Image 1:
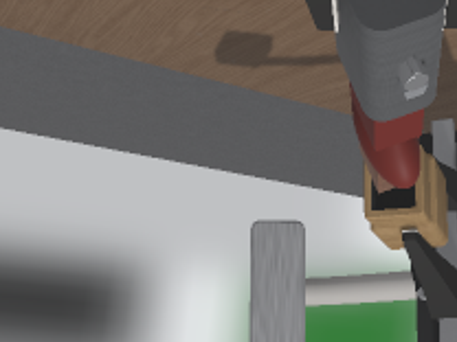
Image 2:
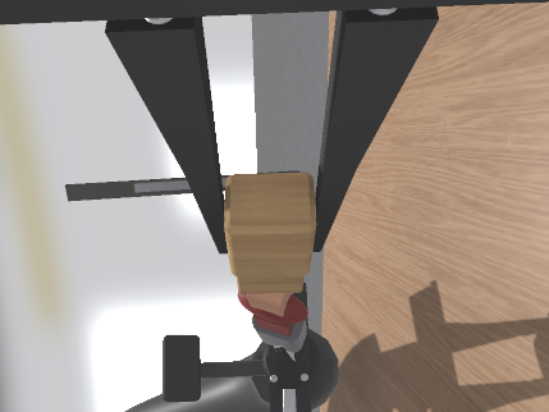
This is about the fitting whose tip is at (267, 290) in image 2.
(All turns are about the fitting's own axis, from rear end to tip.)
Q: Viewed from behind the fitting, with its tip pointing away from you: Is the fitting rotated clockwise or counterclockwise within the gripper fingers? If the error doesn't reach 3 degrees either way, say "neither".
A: Counterclockwise

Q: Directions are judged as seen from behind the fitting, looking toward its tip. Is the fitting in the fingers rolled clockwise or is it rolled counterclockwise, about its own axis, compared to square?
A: Counterclockwise

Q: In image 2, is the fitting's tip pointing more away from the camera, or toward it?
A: Toward

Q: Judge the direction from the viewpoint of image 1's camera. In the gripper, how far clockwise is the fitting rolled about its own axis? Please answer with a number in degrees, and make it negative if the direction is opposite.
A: -21

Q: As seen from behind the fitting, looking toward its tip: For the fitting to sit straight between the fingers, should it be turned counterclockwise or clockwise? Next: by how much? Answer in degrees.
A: Clockwise, 21 degrees
